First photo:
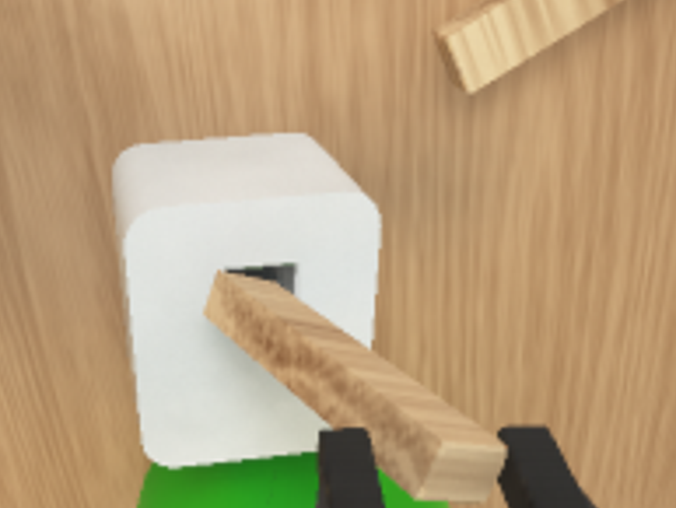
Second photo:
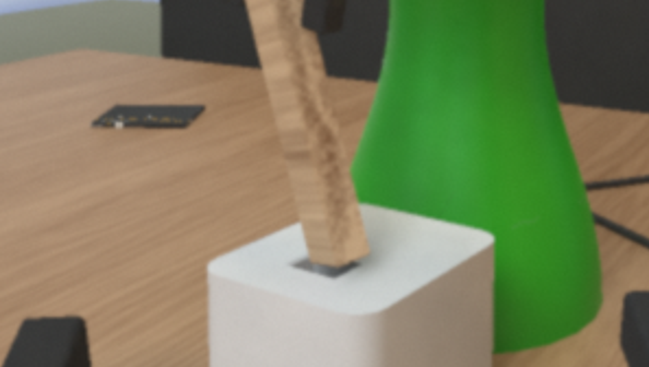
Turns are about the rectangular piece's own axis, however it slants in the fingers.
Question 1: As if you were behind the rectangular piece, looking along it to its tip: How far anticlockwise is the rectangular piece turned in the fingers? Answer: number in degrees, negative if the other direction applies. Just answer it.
-22

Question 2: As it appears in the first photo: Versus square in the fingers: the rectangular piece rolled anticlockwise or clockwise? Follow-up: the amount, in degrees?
22 degrees clockwise

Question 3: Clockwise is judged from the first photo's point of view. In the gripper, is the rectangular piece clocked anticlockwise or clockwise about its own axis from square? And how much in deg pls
22 degrees clockwise

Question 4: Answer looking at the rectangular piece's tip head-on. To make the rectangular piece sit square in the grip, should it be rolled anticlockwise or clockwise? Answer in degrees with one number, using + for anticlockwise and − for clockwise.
-22
